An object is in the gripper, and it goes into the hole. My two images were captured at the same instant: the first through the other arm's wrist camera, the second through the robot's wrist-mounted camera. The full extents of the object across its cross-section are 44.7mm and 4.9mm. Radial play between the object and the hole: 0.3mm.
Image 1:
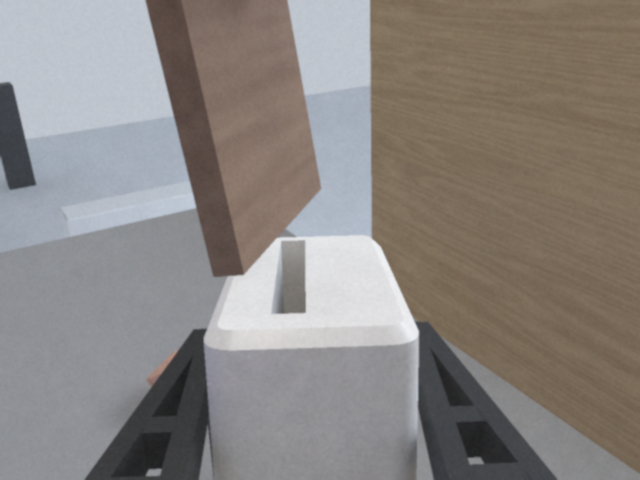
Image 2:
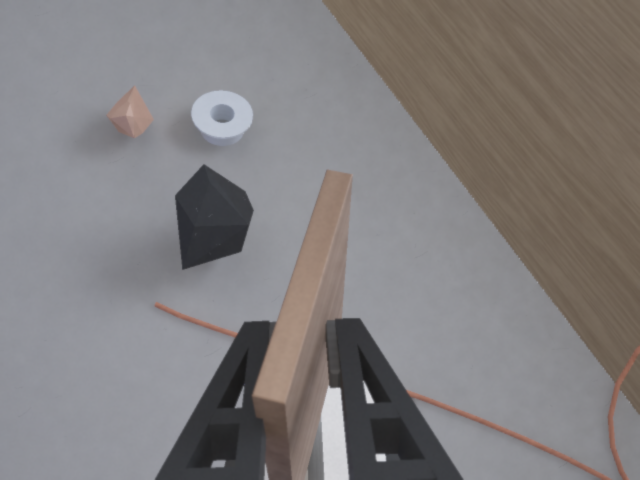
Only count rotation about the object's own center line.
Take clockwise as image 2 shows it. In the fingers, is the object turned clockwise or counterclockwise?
Clockwise
